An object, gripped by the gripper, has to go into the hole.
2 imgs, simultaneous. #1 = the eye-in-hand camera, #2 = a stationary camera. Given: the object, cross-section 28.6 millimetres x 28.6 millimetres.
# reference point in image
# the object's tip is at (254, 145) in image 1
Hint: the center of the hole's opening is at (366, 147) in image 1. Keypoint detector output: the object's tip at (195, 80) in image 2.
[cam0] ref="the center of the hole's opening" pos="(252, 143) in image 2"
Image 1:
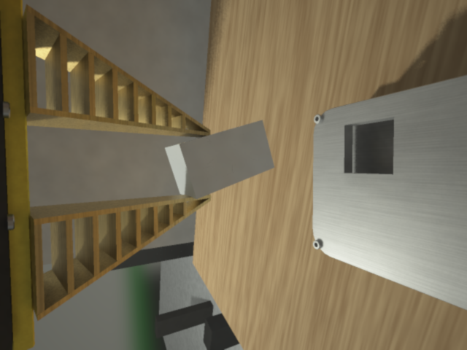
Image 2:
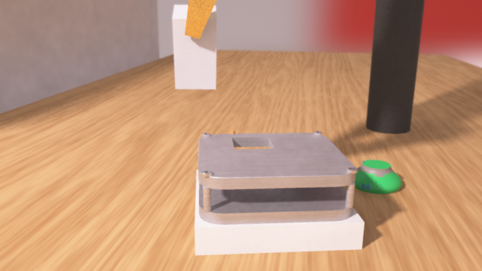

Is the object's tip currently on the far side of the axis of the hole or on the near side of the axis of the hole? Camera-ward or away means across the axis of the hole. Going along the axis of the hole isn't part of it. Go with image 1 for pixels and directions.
Far side

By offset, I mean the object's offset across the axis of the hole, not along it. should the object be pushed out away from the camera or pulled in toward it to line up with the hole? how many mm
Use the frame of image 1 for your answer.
pulled in toward the camera, 43 mm

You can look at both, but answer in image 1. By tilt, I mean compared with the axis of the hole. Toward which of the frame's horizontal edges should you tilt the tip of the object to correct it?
Toward the bottom edge

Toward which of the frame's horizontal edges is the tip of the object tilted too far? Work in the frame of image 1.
Toward the top edge
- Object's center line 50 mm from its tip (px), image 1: (181, 171)
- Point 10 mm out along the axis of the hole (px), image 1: (355, 147)
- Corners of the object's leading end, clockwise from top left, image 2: (177, 71), (214, 71), (215, 89), (175, 89)
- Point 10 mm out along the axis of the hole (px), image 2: (252, 130)
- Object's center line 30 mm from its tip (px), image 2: (195, 41)
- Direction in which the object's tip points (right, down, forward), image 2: [-0.04, 0.83, 0.55]
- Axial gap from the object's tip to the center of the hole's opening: 48 mm
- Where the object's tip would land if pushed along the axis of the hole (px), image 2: (197, 143)
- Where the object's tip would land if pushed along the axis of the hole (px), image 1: (311, 148)

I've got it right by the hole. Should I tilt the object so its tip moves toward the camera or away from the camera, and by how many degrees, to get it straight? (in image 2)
Tip toward the camera, 18°

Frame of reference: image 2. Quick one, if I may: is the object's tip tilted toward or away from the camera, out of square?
Away
